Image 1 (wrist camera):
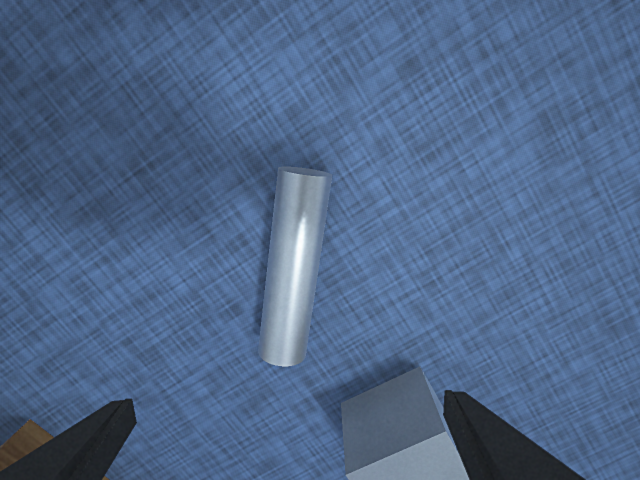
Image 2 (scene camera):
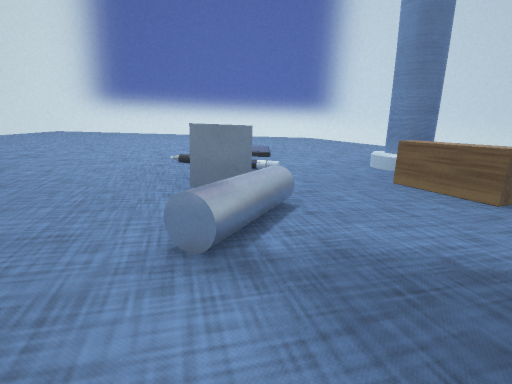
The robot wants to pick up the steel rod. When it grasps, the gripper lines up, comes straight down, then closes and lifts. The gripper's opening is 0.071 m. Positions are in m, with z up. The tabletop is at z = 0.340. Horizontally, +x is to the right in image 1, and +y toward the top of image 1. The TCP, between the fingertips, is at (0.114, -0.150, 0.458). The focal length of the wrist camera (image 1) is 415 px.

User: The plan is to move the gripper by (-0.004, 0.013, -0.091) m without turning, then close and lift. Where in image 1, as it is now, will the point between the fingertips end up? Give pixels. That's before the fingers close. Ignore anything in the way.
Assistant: (295, 240)

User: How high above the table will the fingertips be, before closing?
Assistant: 0.027 m

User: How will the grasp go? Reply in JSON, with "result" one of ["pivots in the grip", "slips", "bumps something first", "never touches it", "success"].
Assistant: {"result": "never touches it"}
